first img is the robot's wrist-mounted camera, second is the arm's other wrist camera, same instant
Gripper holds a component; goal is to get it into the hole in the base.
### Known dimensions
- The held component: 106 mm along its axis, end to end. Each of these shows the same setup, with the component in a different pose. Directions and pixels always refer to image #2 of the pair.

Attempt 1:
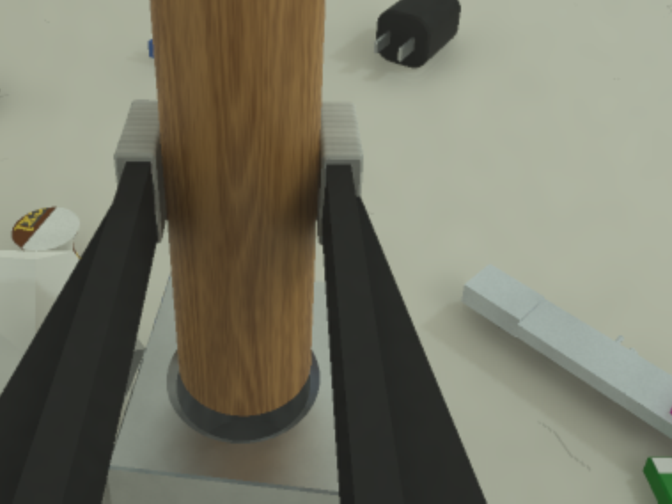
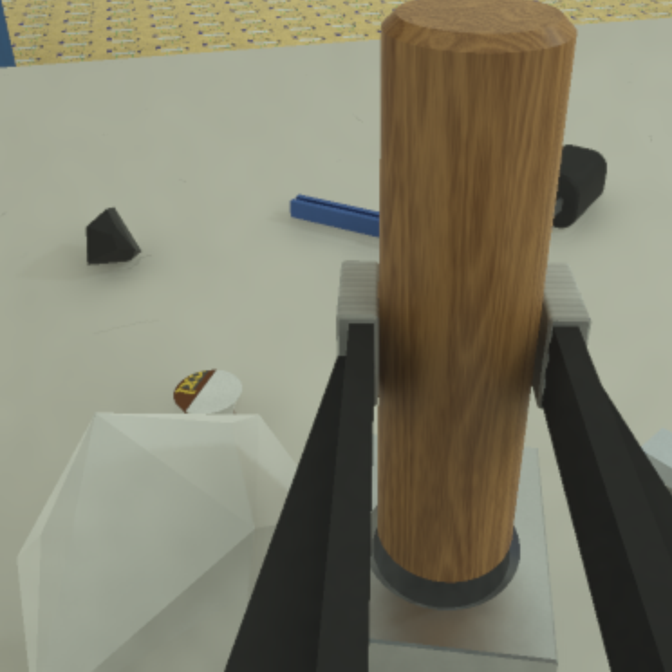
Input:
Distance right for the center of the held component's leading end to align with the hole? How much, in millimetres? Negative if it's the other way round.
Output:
-0.4
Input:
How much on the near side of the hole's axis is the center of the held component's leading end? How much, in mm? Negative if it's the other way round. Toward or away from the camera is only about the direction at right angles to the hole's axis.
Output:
-0.1
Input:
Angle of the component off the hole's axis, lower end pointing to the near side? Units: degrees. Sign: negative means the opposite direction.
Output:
0

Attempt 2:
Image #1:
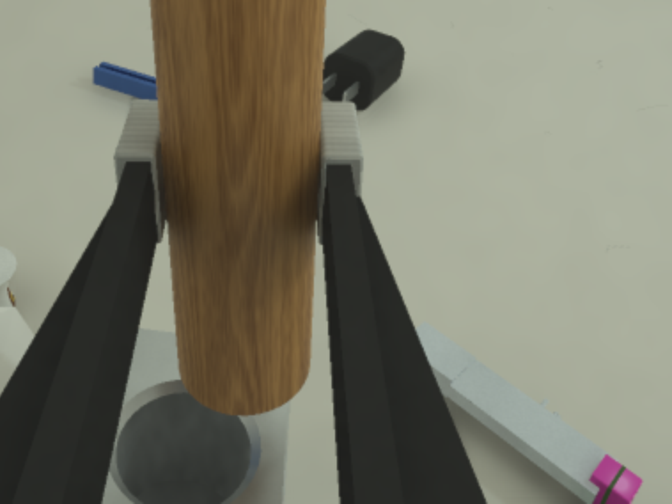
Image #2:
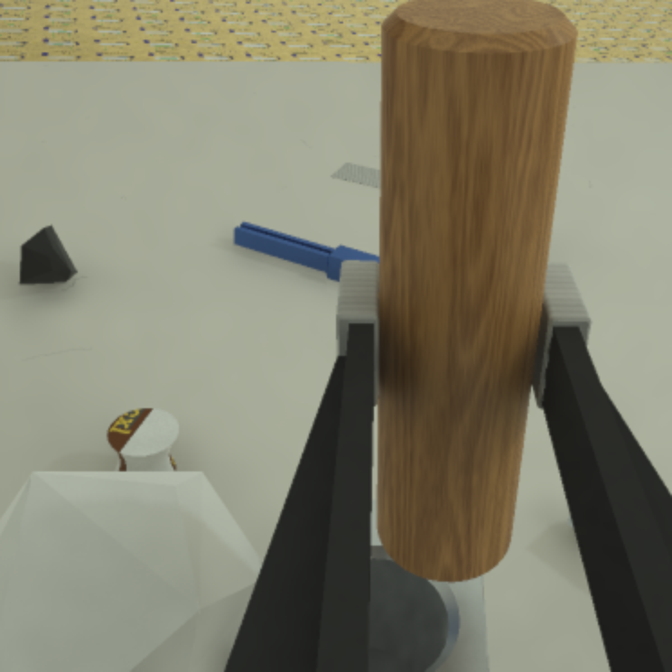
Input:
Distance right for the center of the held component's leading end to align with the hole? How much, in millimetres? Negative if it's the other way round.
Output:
-9.6
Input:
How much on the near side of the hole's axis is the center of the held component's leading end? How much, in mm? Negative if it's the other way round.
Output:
-9.4
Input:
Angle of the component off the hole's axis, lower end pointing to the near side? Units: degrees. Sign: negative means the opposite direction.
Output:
-2

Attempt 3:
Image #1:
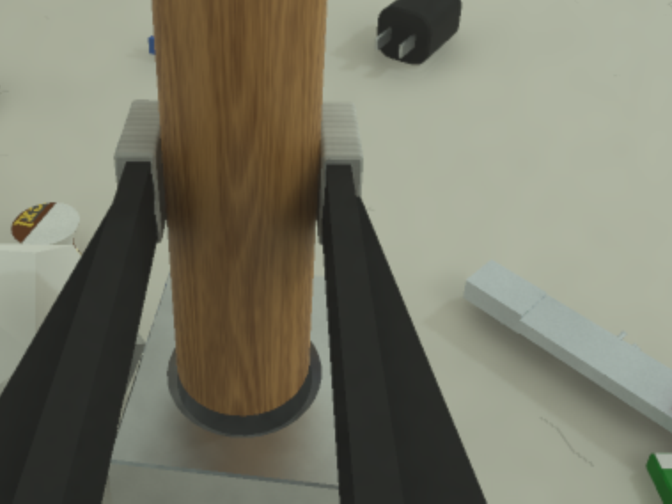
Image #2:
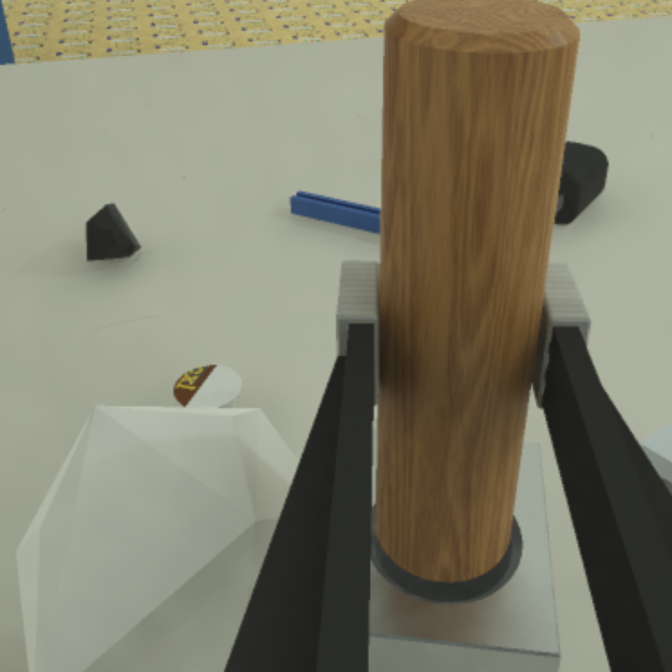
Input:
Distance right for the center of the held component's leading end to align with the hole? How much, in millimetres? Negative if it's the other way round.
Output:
+0.3
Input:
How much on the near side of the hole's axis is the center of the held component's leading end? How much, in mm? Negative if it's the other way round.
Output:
-0.1
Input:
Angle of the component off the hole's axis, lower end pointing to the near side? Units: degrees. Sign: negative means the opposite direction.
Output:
0

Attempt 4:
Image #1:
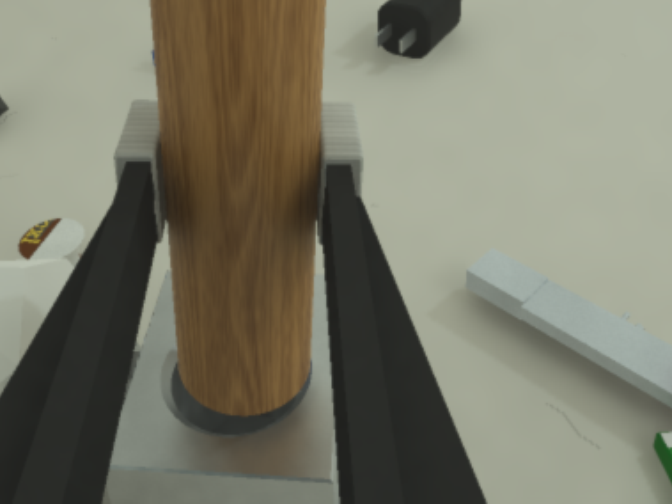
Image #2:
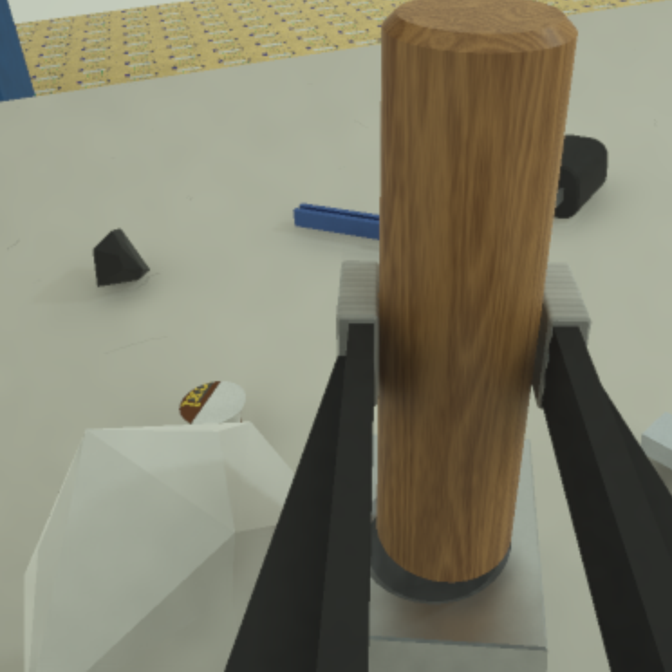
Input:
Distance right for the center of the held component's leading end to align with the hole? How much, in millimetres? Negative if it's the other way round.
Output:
-2.2
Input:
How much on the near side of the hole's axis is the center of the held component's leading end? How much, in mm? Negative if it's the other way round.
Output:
+1.6
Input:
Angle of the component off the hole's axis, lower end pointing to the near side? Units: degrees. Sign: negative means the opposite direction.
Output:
0

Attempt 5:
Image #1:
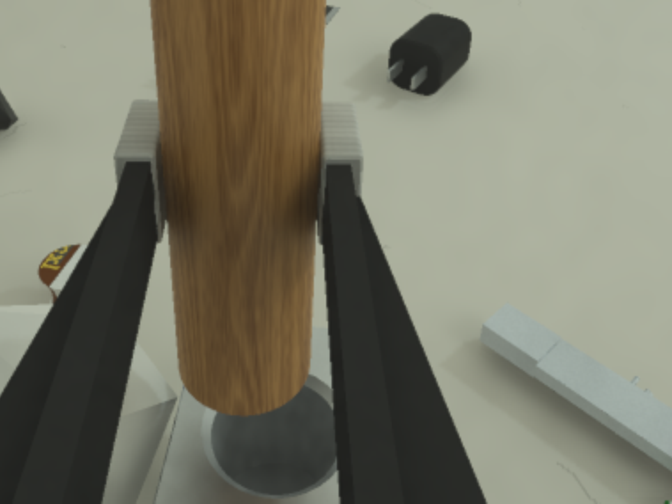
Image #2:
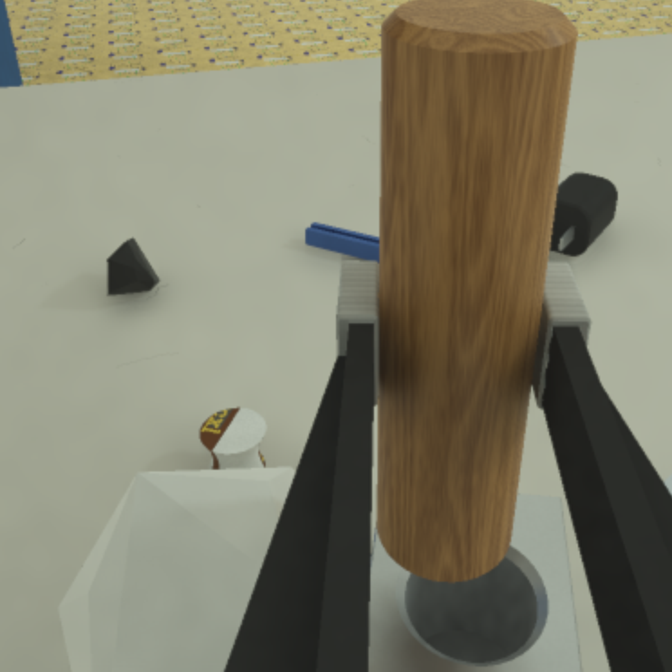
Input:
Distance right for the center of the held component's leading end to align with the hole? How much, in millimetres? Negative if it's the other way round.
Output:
+7.0
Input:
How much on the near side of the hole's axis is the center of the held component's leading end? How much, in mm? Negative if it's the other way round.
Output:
-0.9
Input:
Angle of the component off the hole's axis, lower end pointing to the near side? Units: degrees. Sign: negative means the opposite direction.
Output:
0
